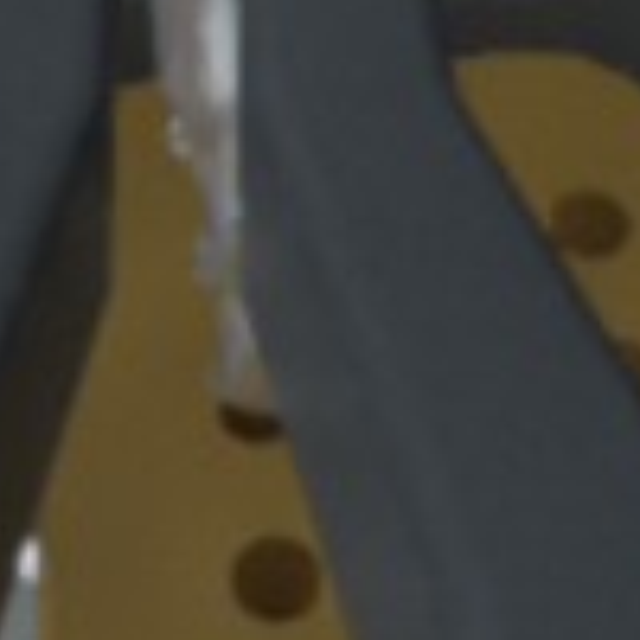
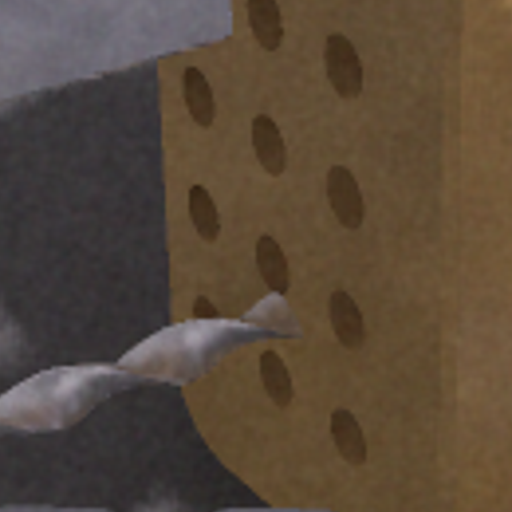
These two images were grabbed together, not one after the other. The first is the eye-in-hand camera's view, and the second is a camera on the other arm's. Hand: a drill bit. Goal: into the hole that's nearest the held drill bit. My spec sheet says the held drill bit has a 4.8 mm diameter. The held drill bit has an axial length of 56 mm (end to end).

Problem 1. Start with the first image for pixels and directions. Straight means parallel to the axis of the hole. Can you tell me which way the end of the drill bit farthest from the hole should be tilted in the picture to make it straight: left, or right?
Right

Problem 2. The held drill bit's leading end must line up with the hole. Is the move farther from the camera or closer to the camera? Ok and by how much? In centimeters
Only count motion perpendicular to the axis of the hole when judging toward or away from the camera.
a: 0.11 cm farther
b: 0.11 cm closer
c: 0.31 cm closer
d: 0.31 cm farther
d

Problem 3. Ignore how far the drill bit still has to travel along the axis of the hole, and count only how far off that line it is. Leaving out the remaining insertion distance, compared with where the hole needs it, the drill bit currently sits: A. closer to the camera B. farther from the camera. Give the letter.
A
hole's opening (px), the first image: [258, 404]
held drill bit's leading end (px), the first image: [246, 393]
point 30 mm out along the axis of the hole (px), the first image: [252, 101]
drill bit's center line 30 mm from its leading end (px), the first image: [206, 86]
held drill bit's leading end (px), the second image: [287, 315]
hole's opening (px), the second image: [346, 321]
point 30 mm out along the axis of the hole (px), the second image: [26, 433]
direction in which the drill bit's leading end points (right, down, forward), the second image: [0.83, -0.31, 0.46]
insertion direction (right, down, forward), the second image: [0.86, -0.30, 0.41]
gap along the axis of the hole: 0.63 cm
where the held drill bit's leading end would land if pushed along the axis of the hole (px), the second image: [352, 293]
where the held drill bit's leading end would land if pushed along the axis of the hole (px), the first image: [248, 450]

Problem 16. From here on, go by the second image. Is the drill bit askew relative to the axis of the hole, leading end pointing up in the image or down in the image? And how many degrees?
up, 1°
